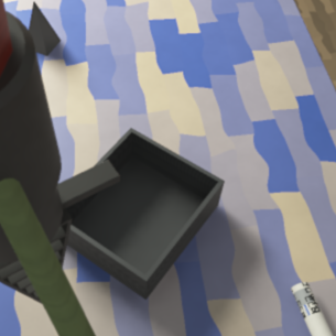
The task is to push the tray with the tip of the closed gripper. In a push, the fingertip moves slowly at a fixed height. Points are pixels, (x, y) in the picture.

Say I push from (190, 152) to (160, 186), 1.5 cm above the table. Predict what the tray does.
It slides along with almost no turn.
